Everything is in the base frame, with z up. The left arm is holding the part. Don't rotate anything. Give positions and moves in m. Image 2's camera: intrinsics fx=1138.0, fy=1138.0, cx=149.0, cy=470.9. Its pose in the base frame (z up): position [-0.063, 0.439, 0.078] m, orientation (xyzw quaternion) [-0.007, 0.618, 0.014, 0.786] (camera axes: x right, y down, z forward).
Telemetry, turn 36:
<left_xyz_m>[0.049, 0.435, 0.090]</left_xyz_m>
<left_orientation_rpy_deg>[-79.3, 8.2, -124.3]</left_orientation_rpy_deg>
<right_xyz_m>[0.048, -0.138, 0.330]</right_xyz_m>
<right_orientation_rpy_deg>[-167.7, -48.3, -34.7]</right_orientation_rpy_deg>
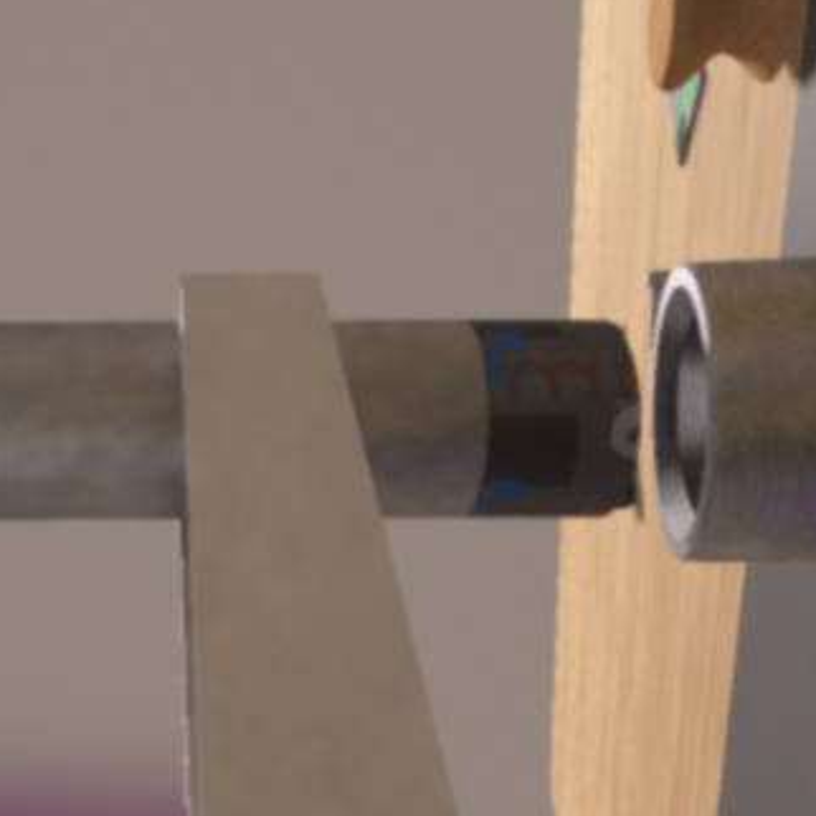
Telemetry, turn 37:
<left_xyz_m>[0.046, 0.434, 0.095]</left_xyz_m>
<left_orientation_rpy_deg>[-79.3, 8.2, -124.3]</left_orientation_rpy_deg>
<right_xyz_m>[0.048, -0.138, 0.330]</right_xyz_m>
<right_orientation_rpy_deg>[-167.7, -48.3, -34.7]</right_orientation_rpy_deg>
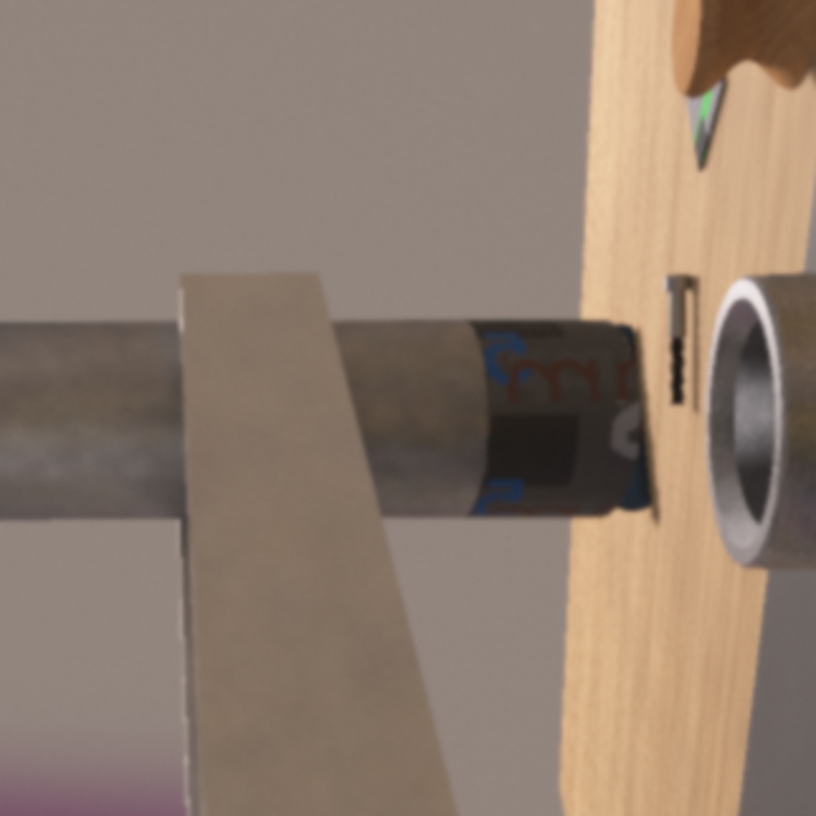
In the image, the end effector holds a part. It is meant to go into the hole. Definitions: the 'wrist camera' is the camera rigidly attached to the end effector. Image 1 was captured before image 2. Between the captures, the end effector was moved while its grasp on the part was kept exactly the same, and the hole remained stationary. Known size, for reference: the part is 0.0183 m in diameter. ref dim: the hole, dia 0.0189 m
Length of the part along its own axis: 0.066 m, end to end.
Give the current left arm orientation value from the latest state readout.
[-79.3, 8.2, -124.3]
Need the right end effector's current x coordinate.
0.048 m
